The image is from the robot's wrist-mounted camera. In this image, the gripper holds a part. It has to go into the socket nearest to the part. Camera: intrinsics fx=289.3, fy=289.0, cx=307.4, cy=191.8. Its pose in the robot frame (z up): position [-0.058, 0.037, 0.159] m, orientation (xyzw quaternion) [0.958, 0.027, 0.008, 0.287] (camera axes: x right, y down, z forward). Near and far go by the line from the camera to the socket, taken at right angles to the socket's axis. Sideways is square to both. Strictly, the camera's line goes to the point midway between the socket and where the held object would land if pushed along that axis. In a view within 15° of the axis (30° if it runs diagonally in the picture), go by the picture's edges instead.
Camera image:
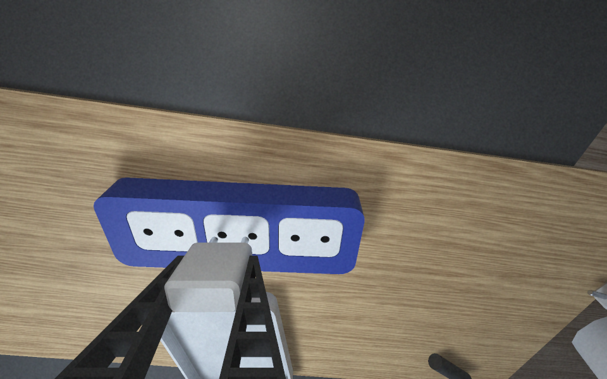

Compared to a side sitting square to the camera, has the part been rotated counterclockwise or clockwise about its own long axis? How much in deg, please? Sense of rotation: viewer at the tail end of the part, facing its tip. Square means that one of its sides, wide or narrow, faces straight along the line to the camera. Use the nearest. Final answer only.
counterclockwise, 27 deg
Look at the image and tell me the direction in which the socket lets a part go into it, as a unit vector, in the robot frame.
[0.00, 0.00, -1.00]
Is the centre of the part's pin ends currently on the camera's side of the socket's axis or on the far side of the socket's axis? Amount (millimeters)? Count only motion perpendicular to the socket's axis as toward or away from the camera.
far side, 1.4 mm
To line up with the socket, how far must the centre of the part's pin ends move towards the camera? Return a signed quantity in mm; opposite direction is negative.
1.4
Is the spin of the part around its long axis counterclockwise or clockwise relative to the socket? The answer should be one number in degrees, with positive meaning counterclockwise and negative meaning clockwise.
3
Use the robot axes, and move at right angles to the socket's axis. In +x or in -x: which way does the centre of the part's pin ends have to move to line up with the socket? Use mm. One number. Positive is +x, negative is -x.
3.8
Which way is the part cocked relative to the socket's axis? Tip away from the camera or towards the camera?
away
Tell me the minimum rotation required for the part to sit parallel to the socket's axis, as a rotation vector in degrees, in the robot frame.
[11, 1, 0]
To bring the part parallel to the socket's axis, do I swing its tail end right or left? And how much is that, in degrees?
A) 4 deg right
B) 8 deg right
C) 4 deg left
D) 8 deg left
A
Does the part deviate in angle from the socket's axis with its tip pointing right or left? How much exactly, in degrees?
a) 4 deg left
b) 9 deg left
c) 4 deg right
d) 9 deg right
c
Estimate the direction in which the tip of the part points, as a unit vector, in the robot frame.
[0.01, -0.20, -0.98]
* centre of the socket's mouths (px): (237, 235)
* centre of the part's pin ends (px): (230, 239)
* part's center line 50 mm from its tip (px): (203, 296)
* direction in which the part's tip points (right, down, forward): [0.00, -0.38, 0.93]
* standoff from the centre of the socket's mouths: 3.1 mm
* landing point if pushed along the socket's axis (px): (231, 235)
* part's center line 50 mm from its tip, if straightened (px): (206, 311)
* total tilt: 11 deg
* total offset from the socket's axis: 3.8 mm
